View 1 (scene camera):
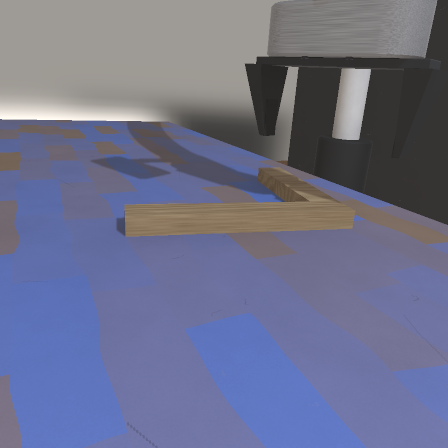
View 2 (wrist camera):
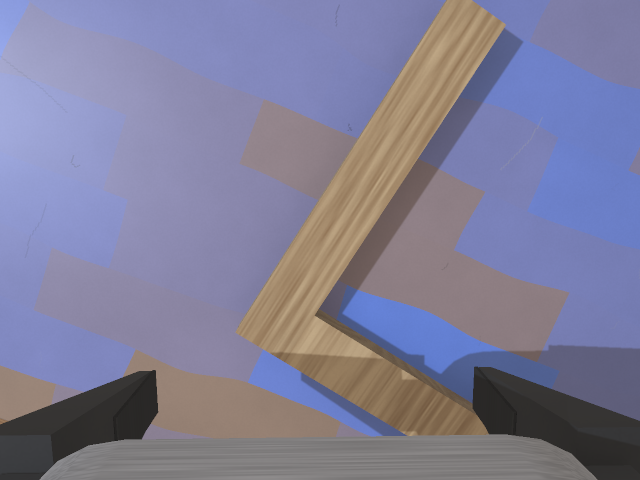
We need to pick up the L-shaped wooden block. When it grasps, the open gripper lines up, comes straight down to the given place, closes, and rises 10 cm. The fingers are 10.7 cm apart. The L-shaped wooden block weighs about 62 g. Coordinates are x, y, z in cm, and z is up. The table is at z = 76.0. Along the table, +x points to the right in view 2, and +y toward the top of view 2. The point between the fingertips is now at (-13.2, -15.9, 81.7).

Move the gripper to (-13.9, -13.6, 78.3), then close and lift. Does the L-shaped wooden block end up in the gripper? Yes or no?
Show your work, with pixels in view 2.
Open fingertips: (166, 297) and (428, 294)
Their height above the table: 2.3 cm
Way in: clear.
Between the pads: nothing. They close 0.9 cm short of it.
Answer: No

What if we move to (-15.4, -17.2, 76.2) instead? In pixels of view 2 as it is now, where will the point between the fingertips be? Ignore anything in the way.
(266, 358)

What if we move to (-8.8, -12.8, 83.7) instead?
(467, 319)

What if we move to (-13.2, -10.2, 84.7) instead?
(316, 232)

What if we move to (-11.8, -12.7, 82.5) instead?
(360, 304)
